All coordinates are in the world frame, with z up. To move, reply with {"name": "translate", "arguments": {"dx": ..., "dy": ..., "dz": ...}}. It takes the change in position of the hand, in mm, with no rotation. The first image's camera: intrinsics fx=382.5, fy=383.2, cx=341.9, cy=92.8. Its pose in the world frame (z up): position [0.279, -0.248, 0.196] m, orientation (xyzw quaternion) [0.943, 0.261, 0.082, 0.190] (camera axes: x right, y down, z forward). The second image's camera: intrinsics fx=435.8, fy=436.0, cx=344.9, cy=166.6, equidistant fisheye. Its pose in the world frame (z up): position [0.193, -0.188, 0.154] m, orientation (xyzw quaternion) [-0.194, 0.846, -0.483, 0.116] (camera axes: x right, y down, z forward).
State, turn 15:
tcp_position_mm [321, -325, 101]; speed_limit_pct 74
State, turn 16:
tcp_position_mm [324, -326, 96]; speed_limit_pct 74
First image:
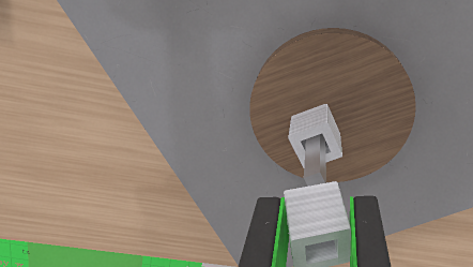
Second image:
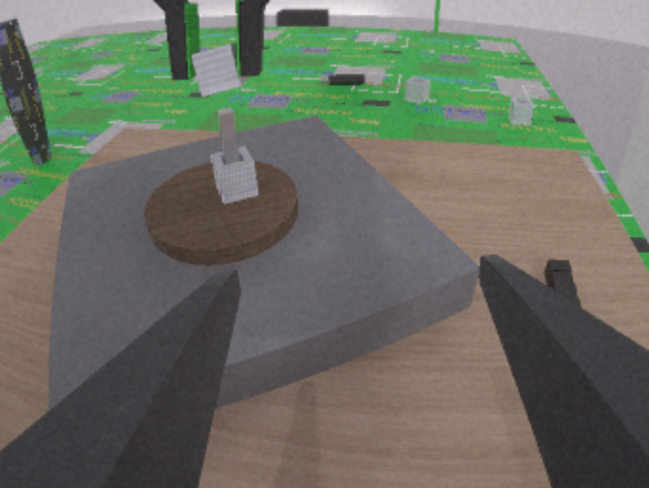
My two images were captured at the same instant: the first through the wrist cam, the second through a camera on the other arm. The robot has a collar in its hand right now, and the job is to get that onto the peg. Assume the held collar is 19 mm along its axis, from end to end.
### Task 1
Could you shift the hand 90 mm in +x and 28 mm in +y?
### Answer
{"name": "translate", "arguments": {"dx": 90, "dy": 28, "dz": 0}}
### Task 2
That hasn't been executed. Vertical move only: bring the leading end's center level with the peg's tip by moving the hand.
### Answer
{"name": "translate", "arguments": {"dx": 0, "dy": 0, "dz": -10}}
